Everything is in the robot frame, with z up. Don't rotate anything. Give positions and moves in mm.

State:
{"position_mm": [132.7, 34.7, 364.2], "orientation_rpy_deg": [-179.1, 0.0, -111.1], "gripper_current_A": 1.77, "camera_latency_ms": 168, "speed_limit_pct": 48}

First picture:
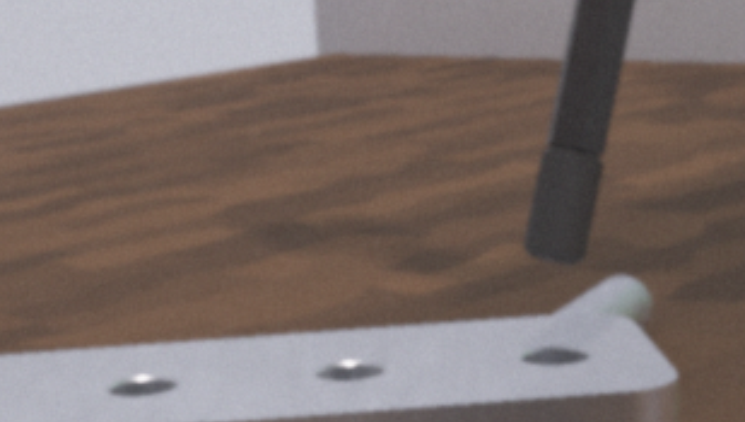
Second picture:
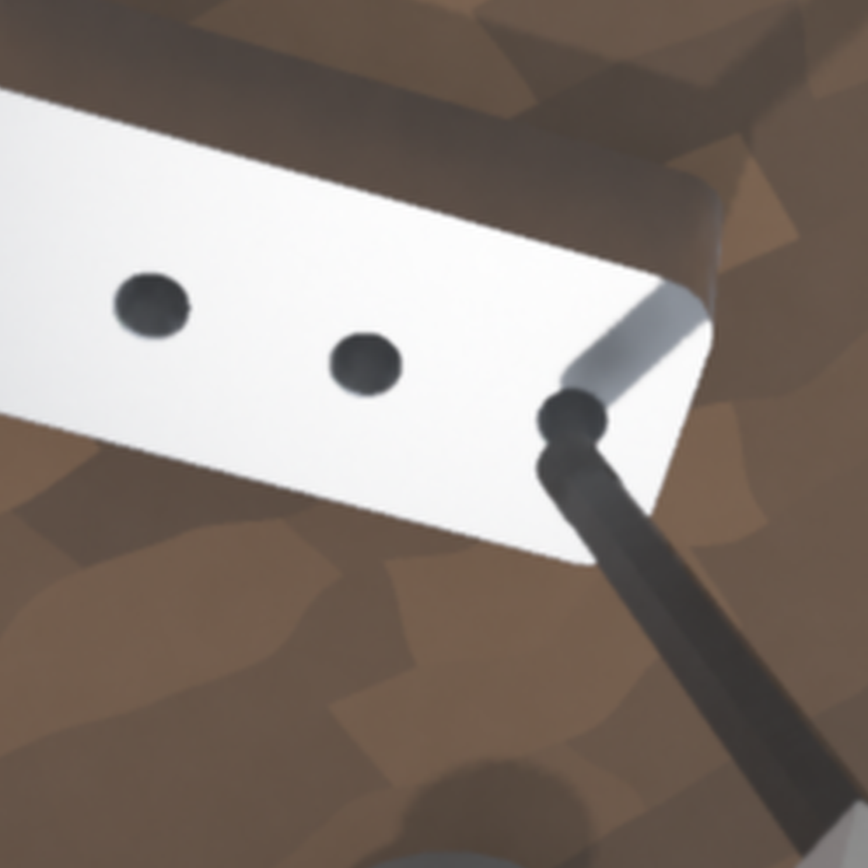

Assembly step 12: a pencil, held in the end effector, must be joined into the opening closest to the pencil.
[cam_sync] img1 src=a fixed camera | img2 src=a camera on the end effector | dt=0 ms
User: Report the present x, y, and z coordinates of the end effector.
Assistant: [132.7, 34.7, 364.2]
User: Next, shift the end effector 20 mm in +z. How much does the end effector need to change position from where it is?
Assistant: [0.0, 0.0, 20.0]
